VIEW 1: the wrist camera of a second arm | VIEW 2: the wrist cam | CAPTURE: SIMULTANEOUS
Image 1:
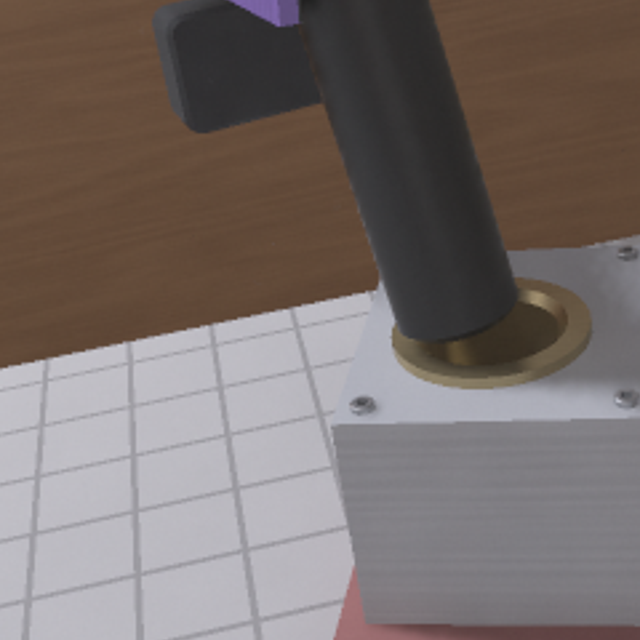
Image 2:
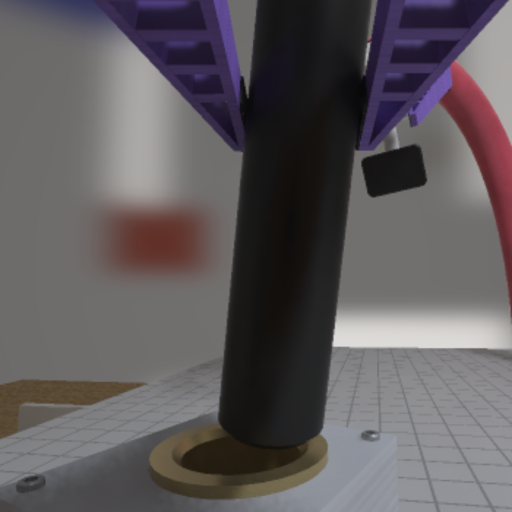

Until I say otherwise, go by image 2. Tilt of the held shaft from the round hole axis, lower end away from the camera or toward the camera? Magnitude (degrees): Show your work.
If it were straight, the held shaft would be seen about 73° from end-on
It's seen about 63° from end-on
Its top leans 73 - 63 = 10° toward the camera, so its lower end points away from the camera
Final answer: away, 10 deg

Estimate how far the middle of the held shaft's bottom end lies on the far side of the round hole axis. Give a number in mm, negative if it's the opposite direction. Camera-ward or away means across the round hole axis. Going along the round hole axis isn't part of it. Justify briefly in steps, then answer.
Image 2: lower end at [270, 425], round hole at [241, 446]
Image 1: lower end at [460, 318], round hole at [490, 324]
Let g be the gap along the axis, d the offset away from image 2's camera, and s the offset to the right in image 2
s ≈ 7.0 mm
In image 2 it looks 4.2 mm out along the axis: 0.94 g + 0.33 d - 0.01 s = 4.2
In image 1 it looks 2.0 mm out along the axis: 0.87 g - 0.43 d - 0.23 s = 2.0
Solving: g = 4.4 mm, d = 0.5 mm
Final answer: 0.5

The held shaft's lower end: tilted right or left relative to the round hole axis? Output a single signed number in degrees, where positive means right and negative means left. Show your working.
Lower end at [270, 425]
50 mm back along its center line: [291, 224]
If it were straight, that would be at [270, 226]
The difference has a component of 19.1 px right
At about 4.01 px/mm, that's 19.1 / 4.01 = 4.8 mm
Its top leans asin(4.8 / 50) = 6° that way, so its lower end points left
Final answer: -6

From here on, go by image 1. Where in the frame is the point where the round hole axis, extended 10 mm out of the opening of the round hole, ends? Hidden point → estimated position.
[485, 282]

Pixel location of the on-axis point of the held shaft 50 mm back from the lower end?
[389, 93]

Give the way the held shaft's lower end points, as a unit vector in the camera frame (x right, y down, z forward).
[0.30, 0.92, 0.23]

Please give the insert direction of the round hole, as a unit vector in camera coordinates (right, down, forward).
[0.14, 0.92, 0.36]

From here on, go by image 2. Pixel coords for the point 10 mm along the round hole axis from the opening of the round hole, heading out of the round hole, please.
[242, 403]

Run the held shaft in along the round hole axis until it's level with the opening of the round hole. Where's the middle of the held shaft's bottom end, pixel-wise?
[270, 443]

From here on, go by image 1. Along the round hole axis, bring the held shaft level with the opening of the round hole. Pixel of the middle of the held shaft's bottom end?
[463, 336]

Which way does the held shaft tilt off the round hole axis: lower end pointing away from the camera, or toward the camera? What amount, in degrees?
toward, 6 deg
